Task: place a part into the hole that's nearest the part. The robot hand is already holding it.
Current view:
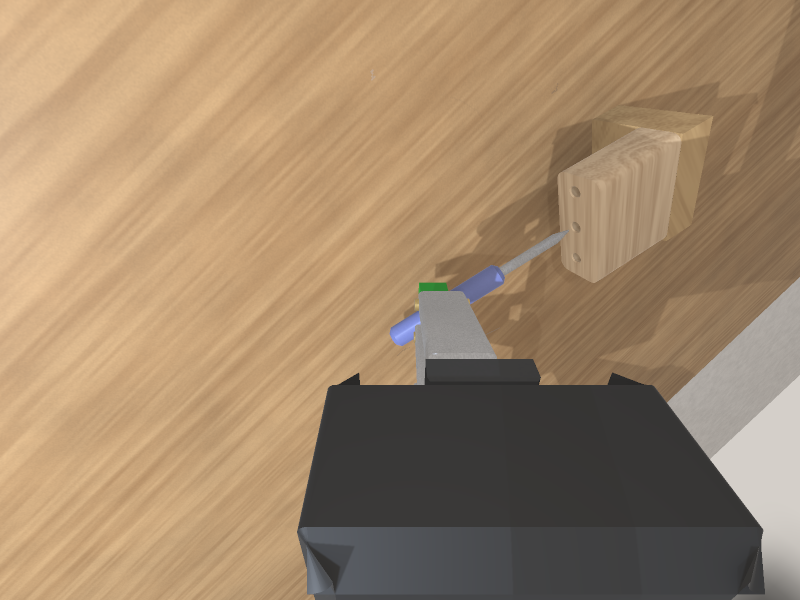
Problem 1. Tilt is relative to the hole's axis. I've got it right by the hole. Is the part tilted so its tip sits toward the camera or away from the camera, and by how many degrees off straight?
Tip toward the camera, 17°

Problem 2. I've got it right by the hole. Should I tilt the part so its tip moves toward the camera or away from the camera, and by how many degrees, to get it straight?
Tip away from the camera, 17°
